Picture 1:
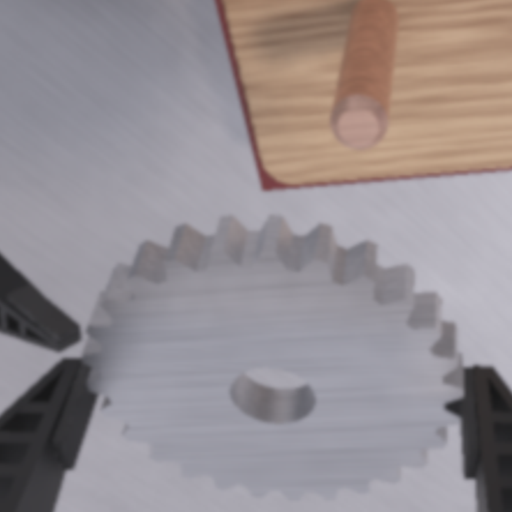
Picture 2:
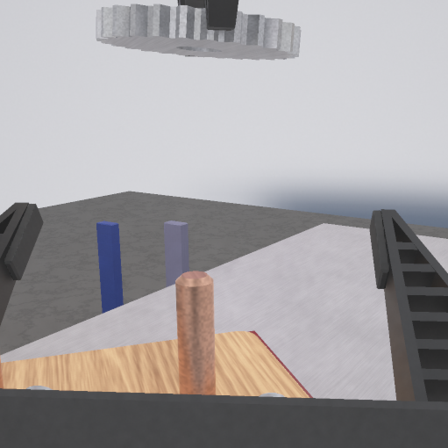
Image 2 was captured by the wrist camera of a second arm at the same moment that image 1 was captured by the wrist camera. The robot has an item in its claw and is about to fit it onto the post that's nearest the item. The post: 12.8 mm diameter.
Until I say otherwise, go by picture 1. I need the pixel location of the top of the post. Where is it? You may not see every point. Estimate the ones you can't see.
(358, 127)
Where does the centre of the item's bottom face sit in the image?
(279, 361)
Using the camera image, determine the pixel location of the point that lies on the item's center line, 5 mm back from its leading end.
(274, 385)
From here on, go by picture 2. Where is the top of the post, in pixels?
(194, 274)
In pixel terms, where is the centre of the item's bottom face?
(199, 49)
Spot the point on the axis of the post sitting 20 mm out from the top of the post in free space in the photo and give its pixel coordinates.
(192, 216)
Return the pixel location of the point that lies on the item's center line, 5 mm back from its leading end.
(200, 31)
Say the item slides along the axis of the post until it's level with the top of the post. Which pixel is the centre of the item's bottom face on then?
(204, 281)
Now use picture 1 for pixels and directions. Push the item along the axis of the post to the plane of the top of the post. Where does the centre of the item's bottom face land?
(324, 137)
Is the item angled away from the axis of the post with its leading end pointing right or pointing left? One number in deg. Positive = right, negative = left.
-1
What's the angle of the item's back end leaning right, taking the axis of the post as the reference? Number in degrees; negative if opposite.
1
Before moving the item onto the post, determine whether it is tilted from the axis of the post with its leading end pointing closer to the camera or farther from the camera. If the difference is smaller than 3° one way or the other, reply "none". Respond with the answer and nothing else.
Closer
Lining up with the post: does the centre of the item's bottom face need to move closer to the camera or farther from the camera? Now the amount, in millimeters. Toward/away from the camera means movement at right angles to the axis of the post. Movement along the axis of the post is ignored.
Closer, 3.9 mm
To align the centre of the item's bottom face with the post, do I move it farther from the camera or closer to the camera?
Closer
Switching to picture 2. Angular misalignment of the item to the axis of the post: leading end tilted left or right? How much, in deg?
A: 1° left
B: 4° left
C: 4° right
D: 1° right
B
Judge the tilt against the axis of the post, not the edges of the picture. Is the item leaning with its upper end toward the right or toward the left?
Its upper end is leaning toward the right.
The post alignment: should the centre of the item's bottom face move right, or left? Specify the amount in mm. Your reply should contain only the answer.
Left, 3.3 mm
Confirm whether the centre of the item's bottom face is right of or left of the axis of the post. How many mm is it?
Right, 3.3 mm
